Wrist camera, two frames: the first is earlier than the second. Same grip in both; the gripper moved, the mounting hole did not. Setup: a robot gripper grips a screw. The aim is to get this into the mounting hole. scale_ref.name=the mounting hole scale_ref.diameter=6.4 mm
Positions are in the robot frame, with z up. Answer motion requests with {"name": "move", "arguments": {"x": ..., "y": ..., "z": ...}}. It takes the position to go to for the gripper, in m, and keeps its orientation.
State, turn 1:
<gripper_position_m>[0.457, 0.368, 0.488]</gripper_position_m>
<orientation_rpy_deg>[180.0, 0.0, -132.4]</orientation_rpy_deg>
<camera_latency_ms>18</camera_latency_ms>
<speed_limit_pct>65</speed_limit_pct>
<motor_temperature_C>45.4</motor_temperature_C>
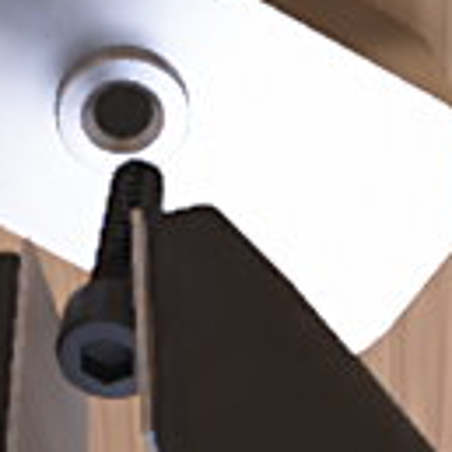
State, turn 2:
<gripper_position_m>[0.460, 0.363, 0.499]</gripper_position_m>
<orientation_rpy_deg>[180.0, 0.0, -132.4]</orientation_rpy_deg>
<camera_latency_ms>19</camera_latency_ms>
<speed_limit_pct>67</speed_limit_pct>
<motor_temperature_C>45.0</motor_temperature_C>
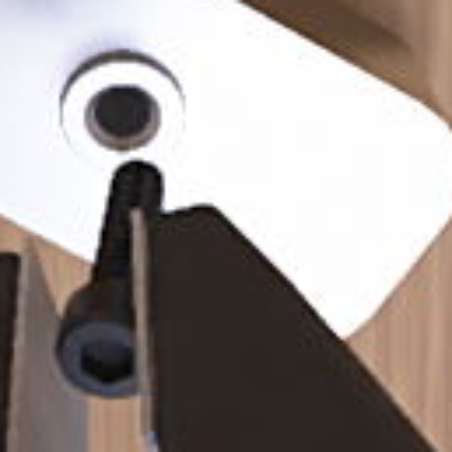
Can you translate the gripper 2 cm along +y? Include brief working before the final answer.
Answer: Now at [0.460, 0.363, 0.499]
Move by [0.000, 0.020, 0.000]
x: 0.460 + 0.000 = 0.460
y: 0.363 + 0.020 = 0.383
z: 0.499 + 0.000 = 0.499
So: {"name": "move", "arguments": {"x": 0.460, "y": 0.383, "z": 0.499}}
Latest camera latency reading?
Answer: 19 ms
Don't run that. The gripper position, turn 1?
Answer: [0.457, 0.368, 0.488]
